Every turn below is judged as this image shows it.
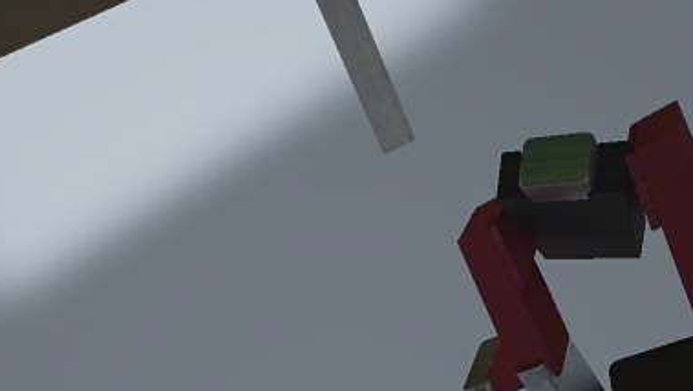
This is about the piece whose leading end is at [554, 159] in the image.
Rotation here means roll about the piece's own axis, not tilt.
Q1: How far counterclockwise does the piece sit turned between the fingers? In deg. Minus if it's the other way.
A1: -22
